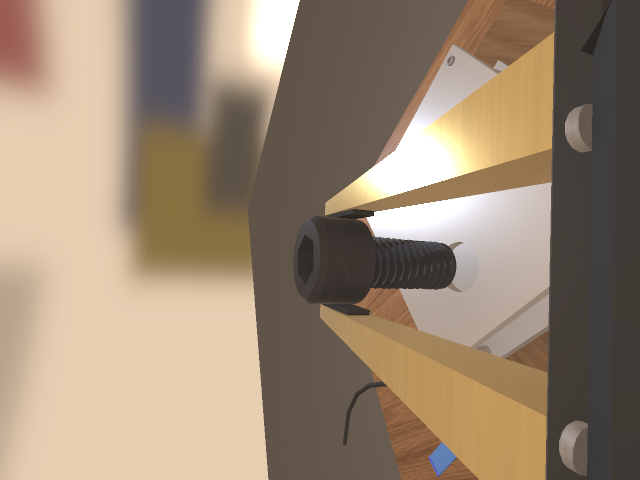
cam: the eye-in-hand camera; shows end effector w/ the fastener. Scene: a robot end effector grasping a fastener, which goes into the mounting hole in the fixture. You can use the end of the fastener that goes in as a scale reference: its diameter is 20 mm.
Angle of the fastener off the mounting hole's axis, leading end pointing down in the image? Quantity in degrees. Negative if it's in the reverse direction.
0
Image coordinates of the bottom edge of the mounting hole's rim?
(457, 291)
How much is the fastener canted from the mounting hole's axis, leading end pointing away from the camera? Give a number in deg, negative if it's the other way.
0
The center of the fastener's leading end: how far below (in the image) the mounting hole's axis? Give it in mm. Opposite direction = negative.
0.0
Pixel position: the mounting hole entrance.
(458, 266)
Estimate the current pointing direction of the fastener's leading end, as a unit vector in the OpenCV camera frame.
[0.93, 0.07, 0.36]
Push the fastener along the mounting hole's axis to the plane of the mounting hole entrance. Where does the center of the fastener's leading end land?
(455, 266)
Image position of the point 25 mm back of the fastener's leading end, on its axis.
(388, 263)
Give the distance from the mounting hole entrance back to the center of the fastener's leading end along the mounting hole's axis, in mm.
8.7
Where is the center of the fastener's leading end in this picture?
(439, 265)
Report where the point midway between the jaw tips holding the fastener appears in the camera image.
(330, 259)
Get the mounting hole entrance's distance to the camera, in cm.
15.2 cm
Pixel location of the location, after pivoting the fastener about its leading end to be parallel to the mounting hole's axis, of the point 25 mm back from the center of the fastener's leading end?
(388, 263)
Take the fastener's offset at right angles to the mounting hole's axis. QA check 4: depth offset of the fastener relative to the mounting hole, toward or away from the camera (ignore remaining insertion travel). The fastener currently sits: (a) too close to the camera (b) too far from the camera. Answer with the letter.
b
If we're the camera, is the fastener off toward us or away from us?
away from us
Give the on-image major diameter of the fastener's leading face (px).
44
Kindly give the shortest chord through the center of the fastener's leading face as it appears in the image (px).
32
